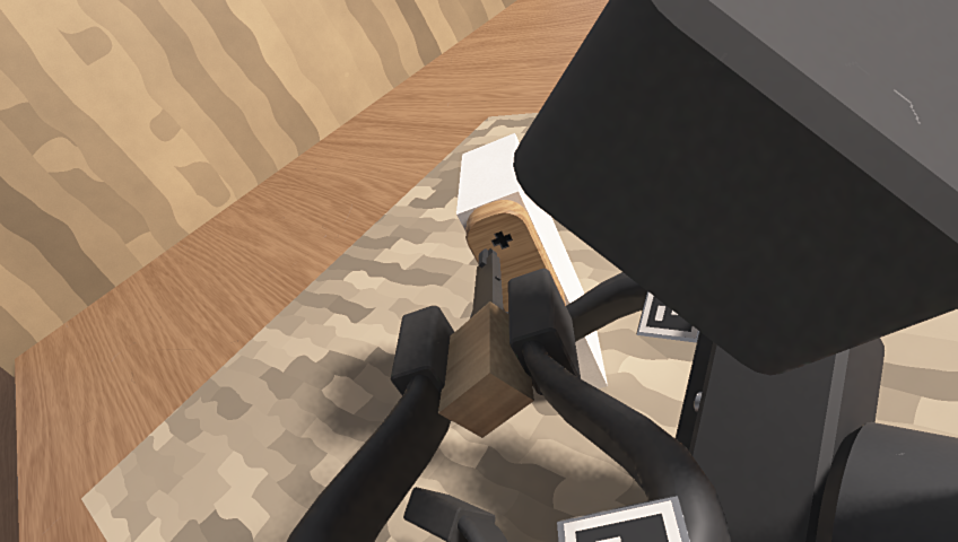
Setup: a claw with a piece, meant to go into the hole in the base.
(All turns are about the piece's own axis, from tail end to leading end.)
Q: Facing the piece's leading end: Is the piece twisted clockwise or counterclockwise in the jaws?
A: Clockwise
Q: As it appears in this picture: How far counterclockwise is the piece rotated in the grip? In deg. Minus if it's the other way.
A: 25
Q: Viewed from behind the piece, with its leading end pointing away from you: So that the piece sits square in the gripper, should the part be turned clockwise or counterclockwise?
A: Clockwise
